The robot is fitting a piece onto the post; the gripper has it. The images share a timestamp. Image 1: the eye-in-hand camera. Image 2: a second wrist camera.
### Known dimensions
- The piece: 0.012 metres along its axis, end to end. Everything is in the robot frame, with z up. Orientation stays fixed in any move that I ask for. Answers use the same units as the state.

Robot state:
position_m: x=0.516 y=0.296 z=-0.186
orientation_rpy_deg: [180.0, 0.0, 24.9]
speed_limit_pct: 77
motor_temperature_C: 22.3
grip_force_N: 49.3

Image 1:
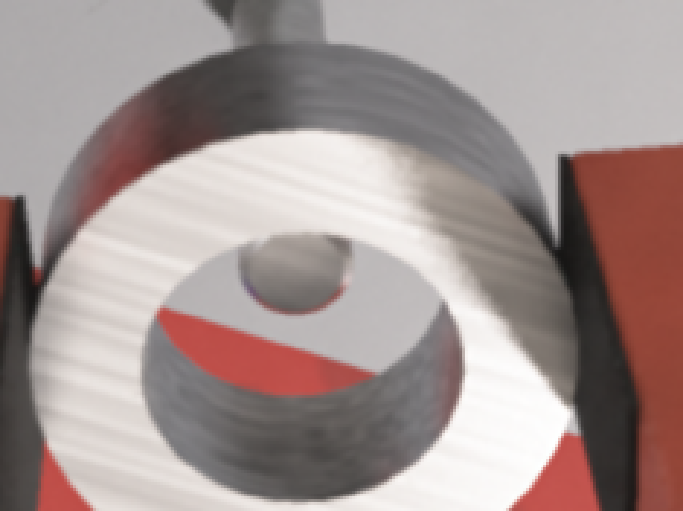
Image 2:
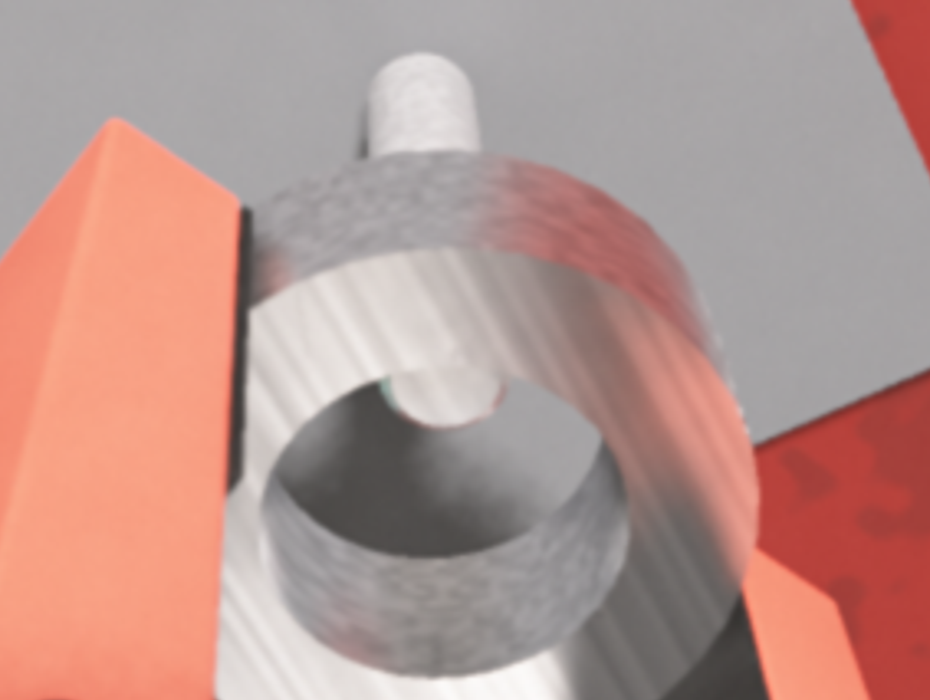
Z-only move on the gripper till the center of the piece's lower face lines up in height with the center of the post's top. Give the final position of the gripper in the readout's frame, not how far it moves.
x=0.516 y=0.296 z=-0.188
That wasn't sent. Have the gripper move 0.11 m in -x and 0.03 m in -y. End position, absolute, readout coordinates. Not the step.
x=0.406 y=0.266 z=-0.186
